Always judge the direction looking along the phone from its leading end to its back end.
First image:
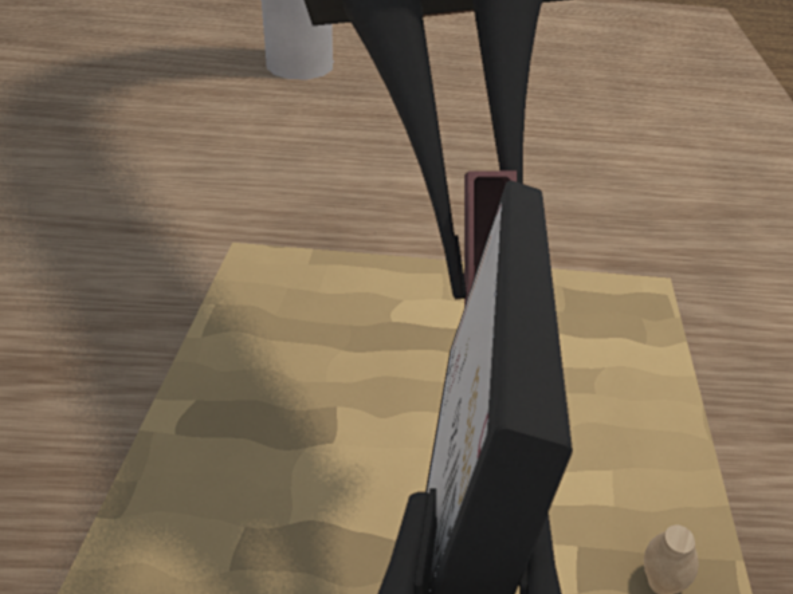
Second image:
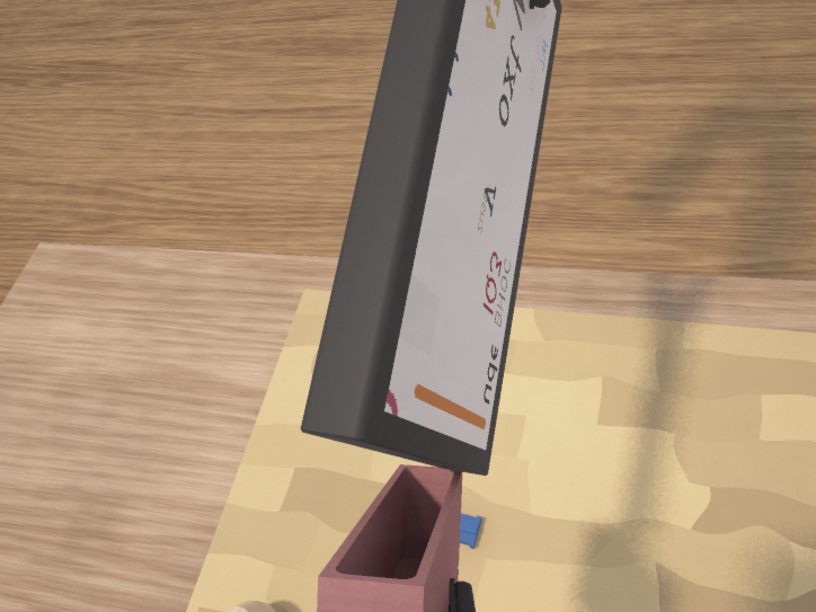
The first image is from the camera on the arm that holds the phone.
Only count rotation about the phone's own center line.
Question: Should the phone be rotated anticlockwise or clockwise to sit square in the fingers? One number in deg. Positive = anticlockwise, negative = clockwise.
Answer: -17
